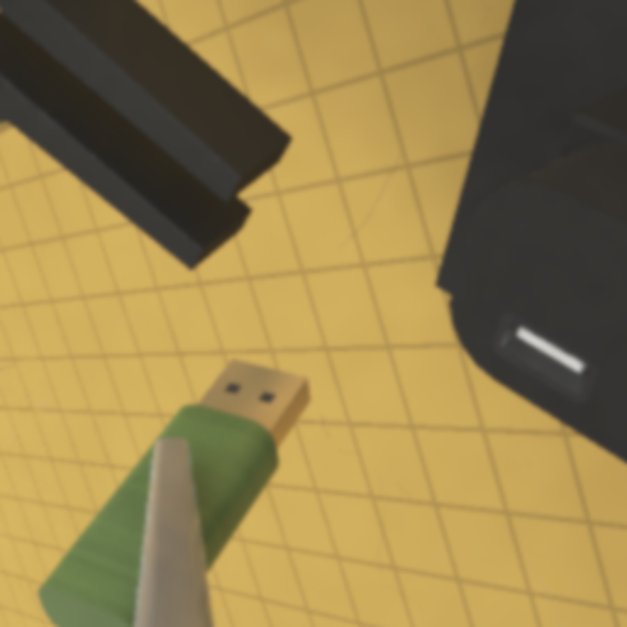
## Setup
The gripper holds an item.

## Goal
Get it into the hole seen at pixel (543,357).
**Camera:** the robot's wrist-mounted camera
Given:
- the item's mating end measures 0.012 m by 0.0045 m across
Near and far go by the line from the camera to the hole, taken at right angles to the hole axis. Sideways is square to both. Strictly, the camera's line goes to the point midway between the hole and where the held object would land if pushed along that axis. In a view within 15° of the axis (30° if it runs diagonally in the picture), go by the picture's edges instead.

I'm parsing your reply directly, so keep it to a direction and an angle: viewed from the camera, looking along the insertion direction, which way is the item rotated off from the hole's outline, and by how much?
counterclockwise 11.2°
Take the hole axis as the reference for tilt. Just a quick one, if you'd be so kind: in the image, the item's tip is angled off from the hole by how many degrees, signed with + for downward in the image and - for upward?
-19.3°
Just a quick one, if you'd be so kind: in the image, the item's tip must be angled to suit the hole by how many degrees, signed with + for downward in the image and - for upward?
+19.3°
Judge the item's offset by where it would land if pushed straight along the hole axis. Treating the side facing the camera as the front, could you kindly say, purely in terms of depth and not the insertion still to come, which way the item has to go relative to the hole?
Toward the front
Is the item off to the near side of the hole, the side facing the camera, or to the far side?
far
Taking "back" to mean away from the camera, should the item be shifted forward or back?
forward
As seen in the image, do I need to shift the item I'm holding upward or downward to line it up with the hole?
downward
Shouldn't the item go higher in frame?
No
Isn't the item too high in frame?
Yes
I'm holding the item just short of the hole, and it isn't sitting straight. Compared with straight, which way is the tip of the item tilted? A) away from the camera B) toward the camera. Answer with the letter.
A
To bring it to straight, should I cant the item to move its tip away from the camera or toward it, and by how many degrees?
Tip toward the camera, 2.0°
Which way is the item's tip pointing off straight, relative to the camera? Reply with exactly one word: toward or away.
away
